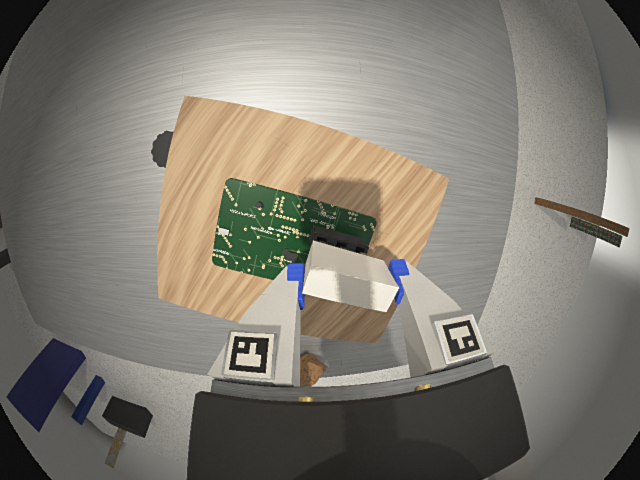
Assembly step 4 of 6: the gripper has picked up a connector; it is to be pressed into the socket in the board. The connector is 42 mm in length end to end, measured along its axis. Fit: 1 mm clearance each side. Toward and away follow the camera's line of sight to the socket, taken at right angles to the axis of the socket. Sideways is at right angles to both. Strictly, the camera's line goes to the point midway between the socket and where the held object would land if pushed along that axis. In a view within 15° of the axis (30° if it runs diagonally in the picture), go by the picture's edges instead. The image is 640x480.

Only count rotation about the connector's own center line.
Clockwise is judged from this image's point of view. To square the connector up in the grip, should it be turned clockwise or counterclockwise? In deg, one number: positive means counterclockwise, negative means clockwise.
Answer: 19

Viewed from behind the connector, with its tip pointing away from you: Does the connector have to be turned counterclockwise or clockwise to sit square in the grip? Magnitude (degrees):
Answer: Counterclockwise, 19 degrees

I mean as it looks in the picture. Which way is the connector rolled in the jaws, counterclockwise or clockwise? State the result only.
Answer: Clockwise

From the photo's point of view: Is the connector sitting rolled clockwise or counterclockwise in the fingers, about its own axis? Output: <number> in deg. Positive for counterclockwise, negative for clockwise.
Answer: -19
